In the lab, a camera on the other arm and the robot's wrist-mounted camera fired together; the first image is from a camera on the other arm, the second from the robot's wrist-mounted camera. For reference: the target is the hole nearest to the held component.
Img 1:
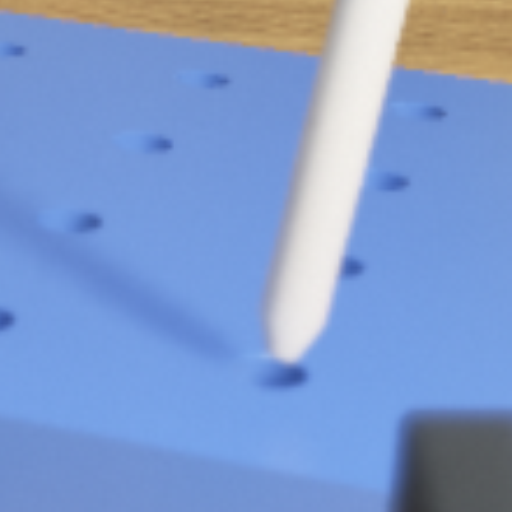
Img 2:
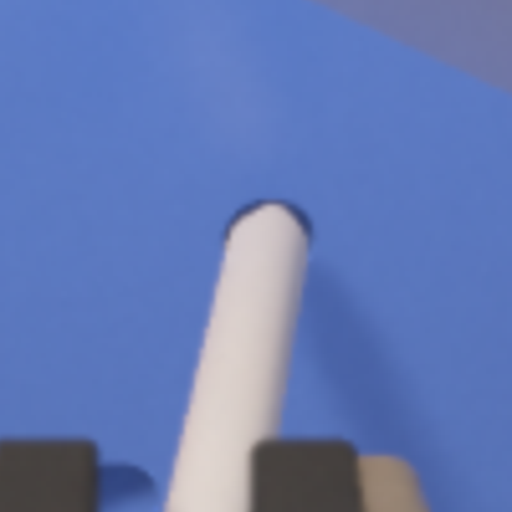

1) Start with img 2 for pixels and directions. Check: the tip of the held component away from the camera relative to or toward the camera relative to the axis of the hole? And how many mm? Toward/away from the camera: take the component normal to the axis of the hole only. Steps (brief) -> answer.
Img 2: tip at (273, 222), hole at (269, 240)
Img 1: tip at (281, 353), hole at (268, 371)
Let g be the gap along the axis, d the offset away from img 2's camera, and s the offset to the right in img 2
s ≈ 0.4 mm
In img 2 it looks -1.3 mm out along the axis: 0.5 g + 0.87 d = -1.3
In img 1 it looks 1.7 mm out along the axis: 0.91 g + 0.39 d - 0.16 s = 1.7
Solving: g = 3.4 mm, d = -3.5 mm
So: toward, 3.5 mm
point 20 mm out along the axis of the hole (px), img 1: (290, 168)
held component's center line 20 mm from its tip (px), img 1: (334, 144)
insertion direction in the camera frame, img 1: [-0.05, 0.90, 0.43]
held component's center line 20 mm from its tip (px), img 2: (242, 375)
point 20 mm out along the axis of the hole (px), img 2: (281, 382)
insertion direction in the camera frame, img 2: [0.01, -0.58, 0.81]
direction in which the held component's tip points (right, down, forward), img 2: [0.16, -0.61, 0.78]
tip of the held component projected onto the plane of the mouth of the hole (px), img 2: (271, 200)
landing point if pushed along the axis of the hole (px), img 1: (277, 387)
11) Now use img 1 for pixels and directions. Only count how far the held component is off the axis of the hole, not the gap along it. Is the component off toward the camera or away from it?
toward
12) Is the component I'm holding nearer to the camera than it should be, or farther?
It's nearer than it should be.
